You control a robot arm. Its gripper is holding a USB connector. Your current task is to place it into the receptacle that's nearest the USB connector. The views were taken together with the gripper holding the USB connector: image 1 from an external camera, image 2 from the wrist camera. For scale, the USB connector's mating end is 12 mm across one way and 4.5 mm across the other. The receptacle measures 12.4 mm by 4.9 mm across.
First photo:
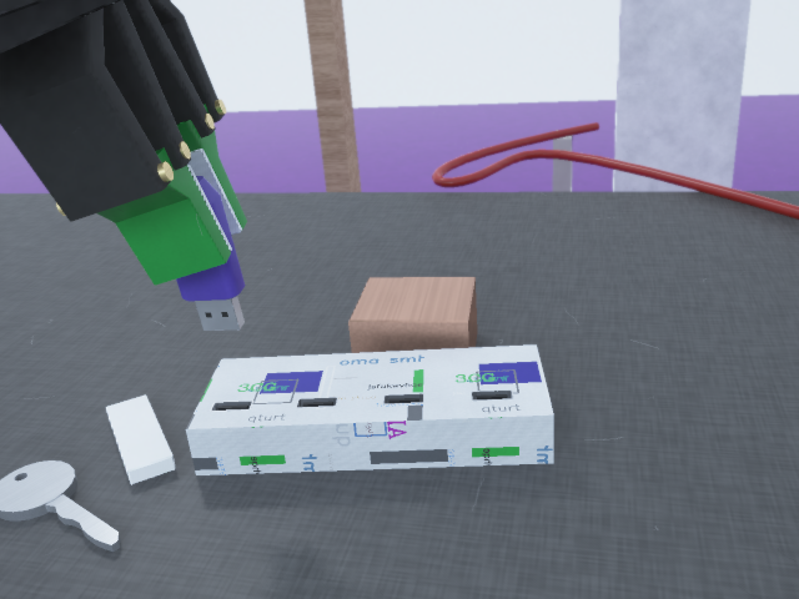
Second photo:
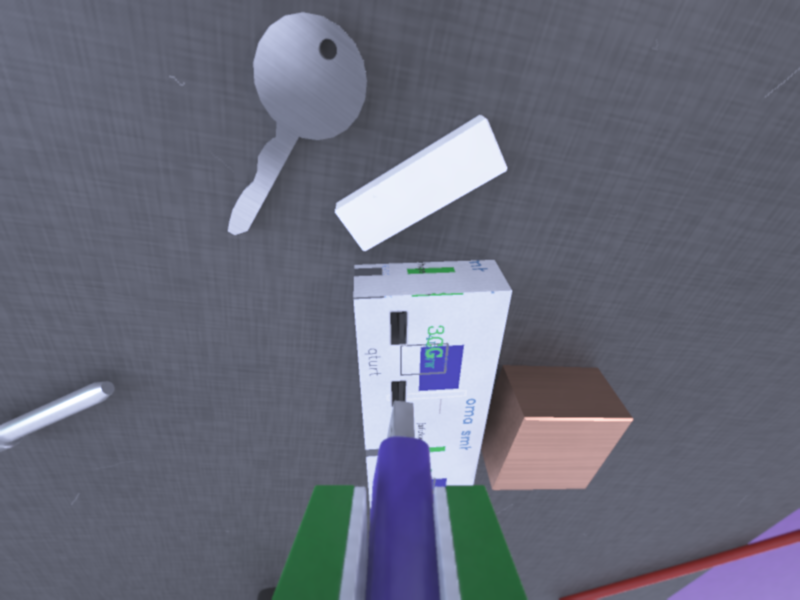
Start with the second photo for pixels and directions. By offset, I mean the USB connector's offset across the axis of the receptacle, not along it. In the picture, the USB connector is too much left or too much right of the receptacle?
Too much left
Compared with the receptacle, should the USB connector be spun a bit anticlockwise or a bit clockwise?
anticlockwise
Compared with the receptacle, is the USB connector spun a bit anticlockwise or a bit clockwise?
clockwise
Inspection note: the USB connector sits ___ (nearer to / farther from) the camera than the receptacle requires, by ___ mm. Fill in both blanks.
Farther from, 2.9 mm
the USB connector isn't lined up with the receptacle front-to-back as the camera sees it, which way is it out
back, away from the camera
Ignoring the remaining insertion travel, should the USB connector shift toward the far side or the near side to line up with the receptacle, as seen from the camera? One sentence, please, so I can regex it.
It should shift toward the near side.
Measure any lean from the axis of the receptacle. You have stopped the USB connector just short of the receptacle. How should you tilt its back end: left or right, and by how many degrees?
Right, 4.2°
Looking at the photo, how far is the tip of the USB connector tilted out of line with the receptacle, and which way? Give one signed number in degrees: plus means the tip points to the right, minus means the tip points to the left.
4.2°
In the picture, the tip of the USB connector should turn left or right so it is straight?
left
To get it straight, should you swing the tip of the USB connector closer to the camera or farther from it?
closer
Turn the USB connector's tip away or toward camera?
toward
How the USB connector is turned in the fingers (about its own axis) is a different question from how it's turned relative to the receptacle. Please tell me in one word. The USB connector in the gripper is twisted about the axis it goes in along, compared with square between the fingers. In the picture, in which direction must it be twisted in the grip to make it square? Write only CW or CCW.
CCW
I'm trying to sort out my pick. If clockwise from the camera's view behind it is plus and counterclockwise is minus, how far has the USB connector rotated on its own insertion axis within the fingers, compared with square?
8.6°
